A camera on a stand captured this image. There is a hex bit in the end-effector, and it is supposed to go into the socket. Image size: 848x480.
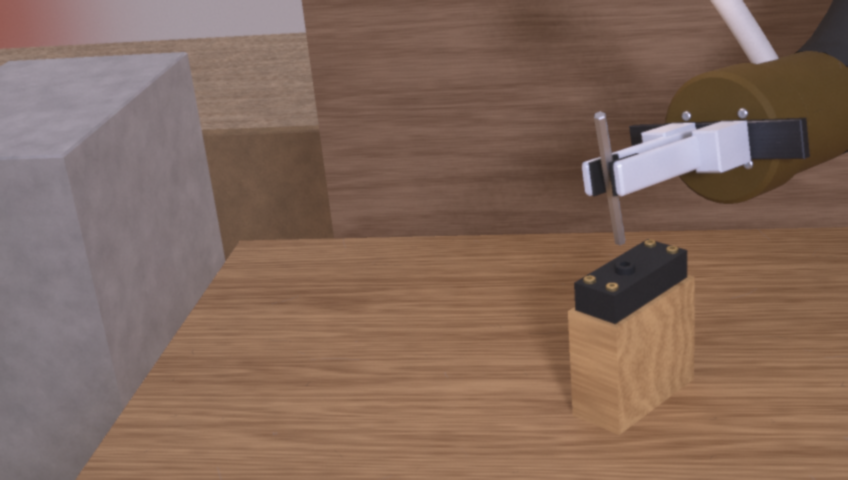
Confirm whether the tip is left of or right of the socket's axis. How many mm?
2.0 mm left
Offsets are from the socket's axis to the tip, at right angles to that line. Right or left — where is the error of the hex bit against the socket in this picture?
Left
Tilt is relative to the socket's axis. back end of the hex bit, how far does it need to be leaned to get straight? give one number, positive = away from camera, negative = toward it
+20°
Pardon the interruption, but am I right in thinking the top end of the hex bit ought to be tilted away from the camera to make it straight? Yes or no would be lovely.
Yes
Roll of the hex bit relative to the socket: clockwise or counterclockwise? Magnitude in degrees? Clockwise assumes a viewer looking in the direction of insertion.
Can't tell exactly from this view: somewhere between 18° clockwise and 24° counterclockwise. I'd look again from closer, or from another side.
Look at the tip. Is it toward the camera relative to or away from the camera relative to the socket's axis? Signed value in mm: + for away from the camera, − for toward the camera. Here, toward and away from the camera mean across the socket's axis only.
+1.4
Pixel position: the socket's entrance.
(624, 264)
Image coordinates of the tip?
(620, 242)
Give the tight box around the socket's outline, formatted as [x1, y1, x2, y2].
[619, 261, 630, 266]
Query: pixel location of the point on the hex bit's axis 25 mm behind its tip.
(614, 205)
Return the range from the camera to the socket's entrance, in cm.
58.8 cm
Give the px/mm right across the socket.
2.0
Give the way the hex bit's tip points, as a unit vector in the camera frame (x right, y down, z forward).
[0.23, 0.70, 0.68]
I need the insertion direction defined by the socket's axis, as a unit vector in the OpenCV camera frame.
[0.09, 0.90, 0.42]
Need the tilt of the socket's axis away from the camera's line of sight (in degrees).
64
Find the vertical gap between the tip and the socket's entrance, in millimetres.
11.5
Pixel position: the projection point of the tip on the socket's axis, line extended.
(624, 243)
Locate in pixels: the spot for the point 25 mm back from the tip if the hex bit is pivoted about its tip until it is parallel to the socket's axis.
(619, 195)
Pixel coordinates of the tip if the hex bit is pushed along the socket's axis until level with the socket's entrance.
(620, 262)
